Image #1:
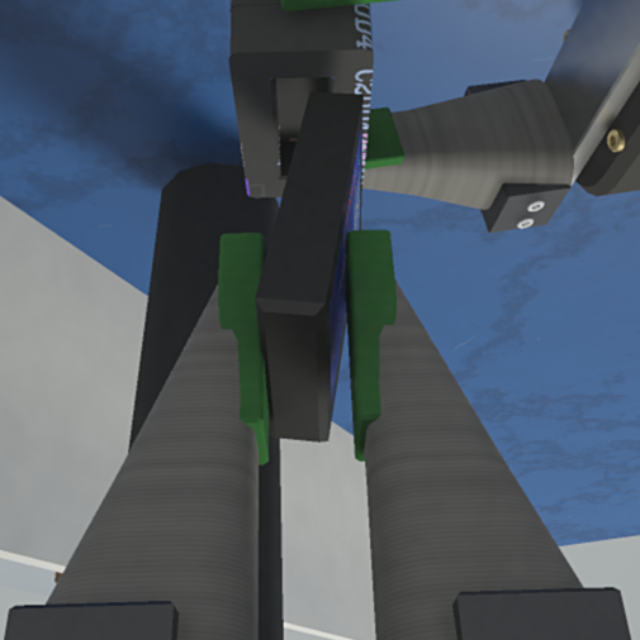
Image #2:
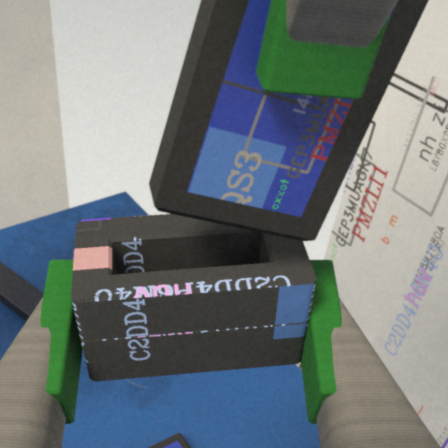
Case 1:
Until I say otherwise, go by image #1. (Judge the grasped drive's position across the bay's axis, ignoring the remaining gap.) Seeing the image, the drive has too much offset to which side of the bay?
The right
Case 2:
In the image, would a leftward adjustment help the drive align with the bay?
Yes
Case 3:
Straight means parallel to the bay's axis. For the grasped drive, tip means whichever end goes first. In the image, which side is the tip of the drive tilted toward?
Right
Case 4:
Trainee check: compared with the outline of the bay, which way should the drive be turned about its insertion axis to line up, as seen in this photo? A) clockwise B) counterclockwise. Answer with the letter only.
A
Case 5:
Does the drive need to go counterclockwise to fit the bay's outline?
No
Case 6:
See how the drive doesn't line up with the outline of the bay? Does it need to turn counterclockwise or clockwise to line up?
clockwise
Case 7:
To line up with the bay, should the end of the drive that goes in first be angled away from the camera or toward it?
toward
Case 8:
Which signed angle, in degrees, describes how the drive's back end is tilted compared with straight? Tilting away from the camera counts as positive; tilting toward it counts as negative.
-20°
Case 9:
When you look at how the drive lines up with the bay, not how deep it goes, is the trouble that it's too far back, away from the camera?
No
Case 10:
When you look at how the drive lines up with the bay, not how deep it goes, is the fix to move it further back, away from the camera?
Yes
